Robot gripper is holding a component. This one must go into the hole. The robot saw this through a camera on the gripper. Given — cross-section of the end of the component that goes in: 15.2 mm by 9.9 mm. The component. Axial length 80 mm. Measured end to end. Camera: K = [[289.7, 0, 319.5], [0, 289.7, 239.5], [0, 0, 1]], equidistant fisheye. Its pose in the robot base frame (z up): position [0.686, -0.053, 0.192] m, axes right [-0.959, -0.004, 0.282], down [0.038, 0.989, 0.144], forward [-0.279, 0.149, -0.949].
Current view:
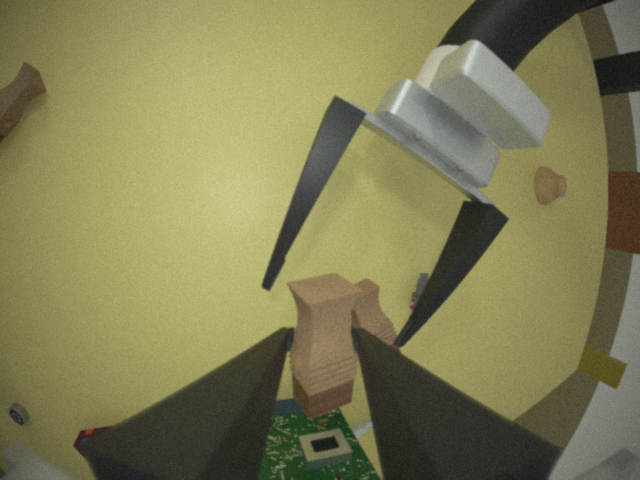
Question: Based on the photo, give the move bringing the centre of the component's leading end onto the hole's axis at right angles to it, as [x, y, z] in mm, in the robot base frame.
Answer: [-1.1, 0.0, 3.2]
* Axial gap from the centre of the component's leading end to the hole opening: 30.2 mm
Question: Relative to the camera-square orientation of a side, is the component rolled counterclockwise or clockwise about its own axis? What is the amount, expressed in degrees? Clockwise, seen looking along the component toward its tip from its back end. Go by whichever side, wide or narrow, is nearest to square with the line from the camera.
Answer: Counterclockwise, 30°
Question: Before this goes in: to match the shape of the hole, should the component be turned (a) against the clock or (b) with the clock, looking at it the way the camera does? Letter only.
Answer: b
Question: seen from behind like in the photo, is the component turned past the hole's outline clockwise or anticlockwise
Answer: anticlockwise
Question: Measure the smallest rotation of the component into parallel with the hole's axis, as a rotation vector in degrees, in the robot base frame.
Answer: [7, 0, -2]
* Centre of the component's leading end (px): (322, 408)
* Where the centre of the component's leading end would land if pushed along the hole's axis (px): (321, 441)
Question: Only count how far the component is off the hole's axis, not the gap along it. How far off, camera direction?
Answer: 2.7 mm too far from the camera.
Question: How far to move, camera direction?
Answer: 2.7 mm toward the camera.
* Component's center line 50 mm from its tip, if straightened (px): (322, 334)
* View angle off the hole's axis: 41°
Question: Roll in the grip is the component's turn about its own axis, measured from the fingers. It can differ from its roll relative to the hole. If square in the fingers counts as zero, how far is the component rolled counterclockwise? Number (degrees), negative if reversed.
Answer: 30
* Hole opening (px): (324, 444)
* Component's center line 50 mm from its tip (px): (322, 341)
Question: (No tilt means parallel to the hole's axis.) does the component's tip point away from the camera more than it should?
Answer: yes
